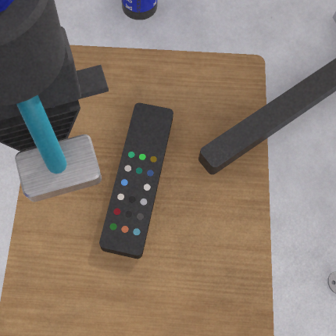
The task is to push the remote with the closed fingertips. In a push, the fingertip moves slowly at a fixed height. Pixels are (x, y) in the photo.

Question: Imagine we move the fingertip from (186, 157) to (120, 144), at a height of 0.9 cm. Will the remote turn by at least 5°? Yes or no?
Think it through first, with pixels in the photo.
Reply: In the photo, it goes mostly left.
The center of mass is at (138, 177).
The push's line passes above the center of mass.
Pushing left, above the center of mass, turns it counterclockwise.
Answer: Yes
